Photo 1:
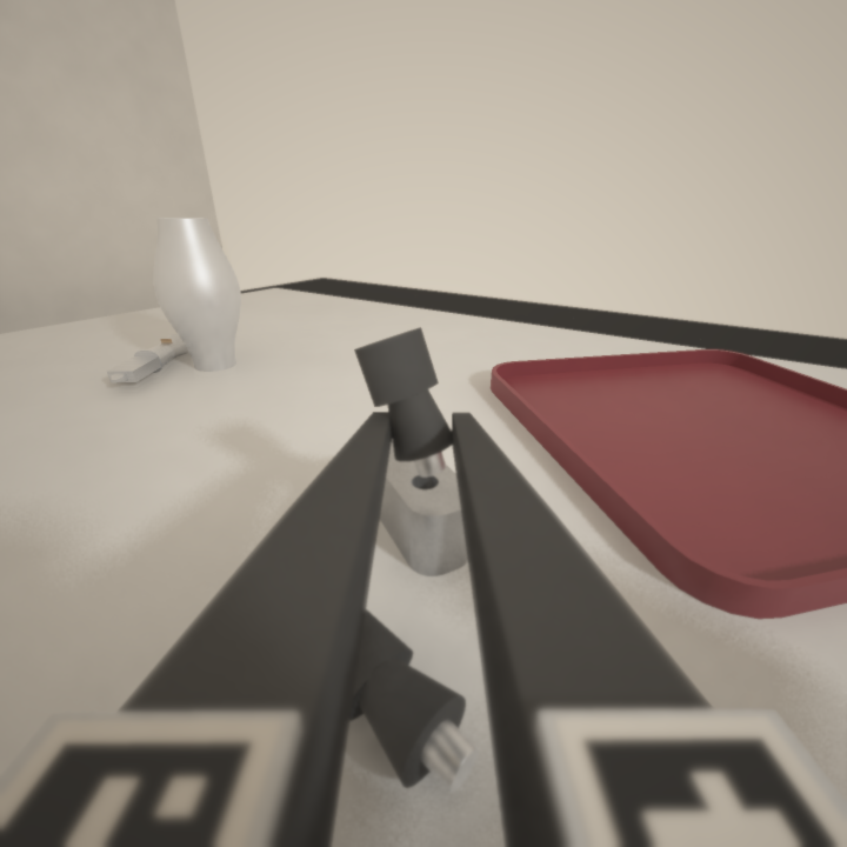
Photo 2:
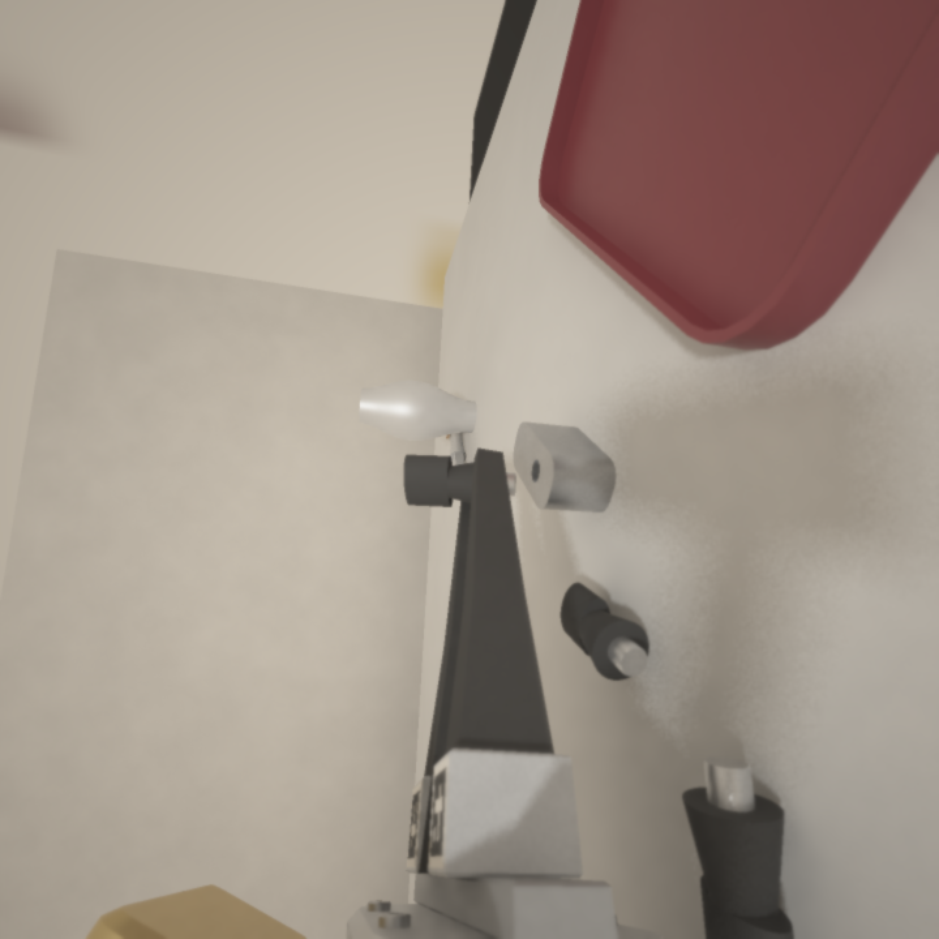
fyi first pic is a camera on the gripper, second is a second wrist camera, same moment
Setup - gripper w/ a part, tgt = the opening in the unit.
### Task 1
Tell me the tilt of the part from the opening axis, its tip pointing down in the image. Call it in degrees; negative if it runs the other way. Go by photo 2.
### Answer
-2.2
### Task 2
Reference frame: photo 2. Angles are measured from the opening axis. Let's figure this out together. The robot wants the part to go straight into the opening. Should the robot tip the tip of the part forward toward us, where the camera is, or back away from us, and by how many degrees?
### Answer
Back away from us, 21.7 degrees.
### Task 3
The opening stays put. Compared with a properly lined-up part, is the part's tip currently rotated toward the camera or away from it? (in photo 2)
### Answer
The tip is rotated 21.7° toward the camera.
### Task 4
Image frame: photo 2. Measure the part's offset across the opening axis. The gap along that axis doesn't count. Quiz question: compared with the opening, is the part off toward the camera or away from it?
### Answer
Toward it
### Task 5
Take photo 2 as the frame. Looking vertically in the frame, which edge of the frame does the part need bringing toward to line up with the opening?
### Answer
The top edge
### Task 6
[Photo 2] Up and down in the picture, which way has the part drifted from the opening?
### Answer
Down
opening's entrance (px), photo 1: [425, 481]
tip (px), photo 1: [432, 470]
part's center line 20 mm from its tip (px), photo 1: [408, 398]
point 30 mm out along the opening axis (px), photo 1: [425, 383]
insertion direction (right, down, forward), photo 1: [-0.01, 0.89, 0.46]
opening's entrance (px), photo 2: [535, 471]
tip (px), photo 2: [515, 484]
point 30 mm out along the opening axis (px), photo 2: [448, 464]
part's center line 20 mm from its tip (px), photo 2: [454, 482]
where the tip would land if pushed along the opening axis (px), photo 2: [541, 486]
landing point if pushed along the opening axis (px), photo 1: [432, 498]
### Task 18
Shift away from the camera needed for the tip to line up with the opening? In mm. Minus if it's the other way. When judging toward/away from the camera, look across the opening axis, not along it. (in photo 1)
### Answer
7.9
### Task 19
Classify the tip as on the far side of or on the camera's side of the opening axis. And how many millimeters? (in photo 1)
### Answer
7.9 mm to the camera's side
